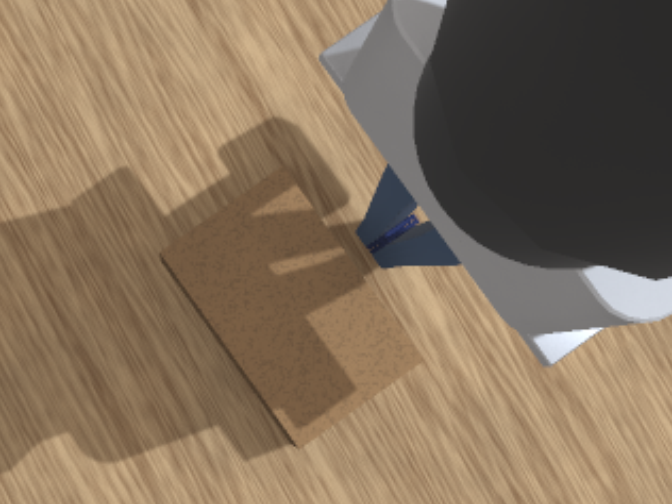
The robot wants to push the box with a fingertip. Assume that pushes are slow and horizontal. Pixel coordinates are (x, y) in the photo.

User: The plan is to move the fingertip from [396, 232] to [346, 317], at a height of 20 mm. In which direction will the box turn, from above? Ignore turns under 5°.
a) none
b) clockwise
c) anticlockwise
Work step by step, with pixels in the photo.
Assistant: In the photo, it goes mostly down.
The center of mass is at [286, 308].
The push's line passes right of the center of mass.
Pushing down, right of the center of mass, turns it clockwise.
Answer: b
